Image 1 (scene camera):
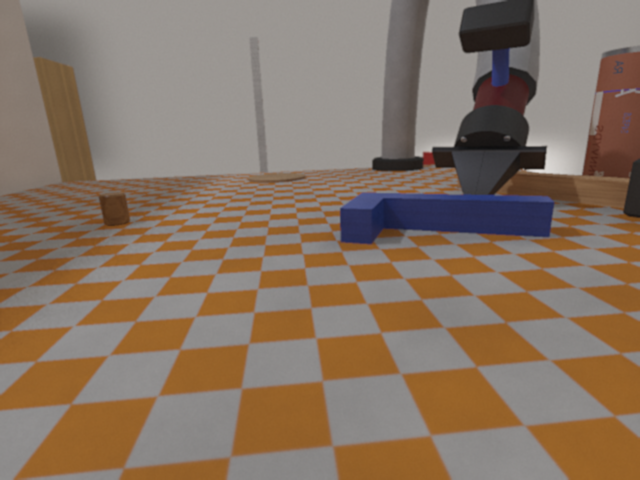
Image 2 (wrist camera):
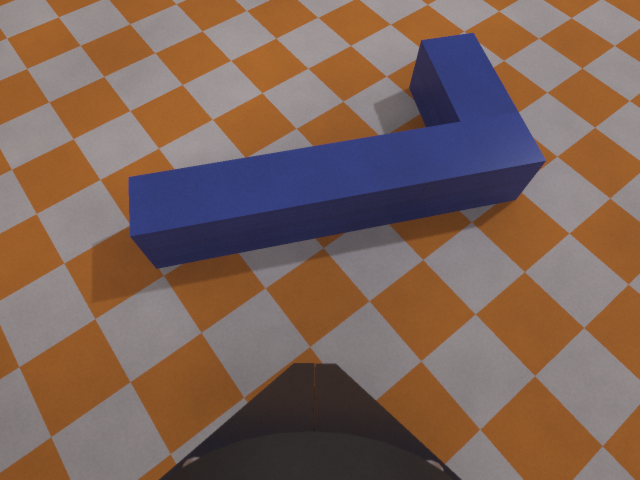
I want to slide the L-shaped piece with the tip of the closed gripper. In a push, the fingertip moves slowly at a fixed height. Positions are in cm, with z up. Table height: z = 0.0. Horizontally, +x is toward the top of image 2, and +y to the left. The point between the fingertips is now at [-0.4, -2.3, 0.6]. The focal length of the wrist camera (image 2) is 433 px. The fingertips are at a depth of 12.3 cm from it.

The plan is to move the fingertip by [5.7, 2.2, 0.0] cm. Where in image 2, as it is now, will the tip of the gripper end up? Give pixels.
[250, 198]

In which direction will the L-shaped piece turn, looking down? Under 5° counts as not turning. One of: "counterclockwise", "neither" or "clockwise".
clockwise

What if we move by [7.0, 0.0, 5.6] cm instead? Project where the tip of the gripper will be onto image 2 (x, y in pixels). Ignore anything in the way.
[317, 27]

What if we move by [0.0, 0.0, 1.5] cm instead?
[315, 358]

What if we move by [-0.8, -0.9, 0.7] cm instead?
[350, 396]

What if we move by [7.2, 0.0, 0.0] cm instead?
[315, 164]
